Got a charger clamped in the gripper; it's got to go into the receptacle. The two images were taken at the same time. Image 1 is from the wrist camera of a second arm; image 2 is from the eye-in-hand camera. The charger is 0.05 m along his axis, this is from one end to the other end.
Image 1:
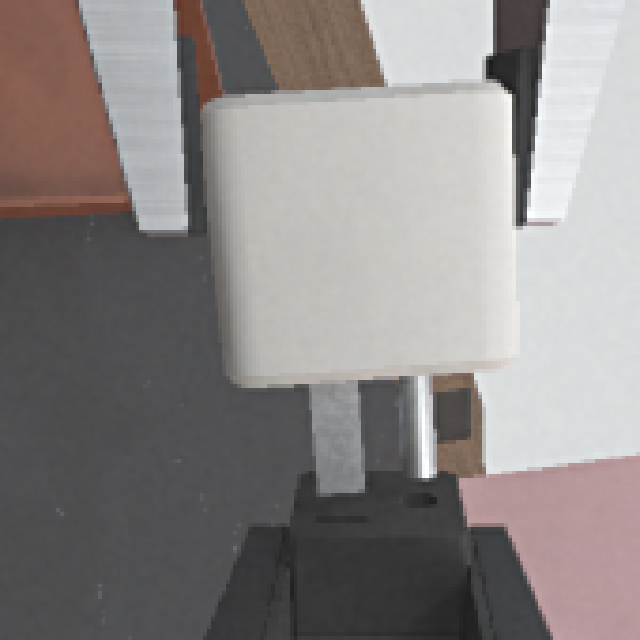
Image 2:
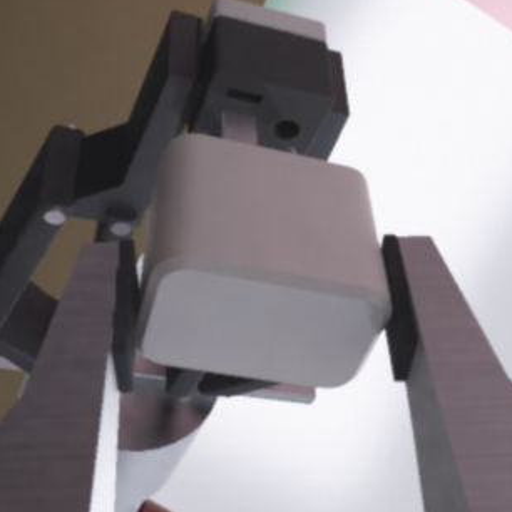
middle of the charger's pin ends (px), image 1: (378, 480)

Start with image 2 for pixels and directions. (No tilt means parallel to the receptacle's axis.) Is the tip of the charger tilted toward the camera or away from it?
away

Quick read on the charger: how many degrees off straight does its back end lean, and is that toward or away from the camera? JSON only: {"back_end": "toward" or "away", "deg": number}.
{"back_end": "toward", "deg": 10.4}
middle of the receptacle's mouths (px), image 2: (259, 123)
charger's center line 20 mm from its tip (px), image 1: (368, 338)
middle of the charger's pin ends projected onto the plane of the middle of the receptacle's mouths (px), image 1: (378, 507)
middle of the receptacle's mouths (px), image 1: (378, 500)

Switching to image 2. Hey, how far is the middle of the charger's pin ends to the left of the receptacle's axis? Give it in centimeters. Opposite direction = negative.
0.09

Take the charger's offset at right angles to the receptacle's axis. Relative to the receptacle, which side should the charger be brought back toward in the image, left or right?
Right

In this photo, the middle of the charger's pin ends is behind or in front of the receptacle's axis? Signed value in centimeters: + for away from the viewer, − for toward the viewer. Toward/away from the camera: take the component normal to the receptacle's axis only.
0.22

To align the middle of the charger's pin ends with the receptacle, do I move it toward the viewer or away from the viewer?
toward
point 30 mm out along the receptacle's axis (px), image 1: (378, 294)
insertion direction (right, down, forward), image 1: [0.00, 0.91, 0.41]
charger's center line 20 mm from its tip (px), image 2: (258, 211)
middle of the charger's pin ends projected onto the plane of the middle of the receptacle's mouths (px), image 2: (255, 132)

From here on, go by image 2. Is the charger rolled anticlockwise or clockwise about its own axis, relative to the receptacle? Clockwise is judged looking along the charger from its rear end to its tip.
anticlockwise

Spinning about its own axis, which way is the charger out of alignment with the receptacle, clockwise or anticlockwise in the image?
It's out anticlockwise.
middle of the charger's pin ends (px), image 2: (256, 146)

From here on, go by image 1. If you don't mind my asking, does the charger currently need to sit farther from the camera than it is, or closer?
farther

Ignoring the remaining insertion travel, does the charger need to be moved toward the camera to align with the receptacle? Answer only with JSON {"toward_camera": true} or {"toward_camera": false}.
{"toward_camera": false}
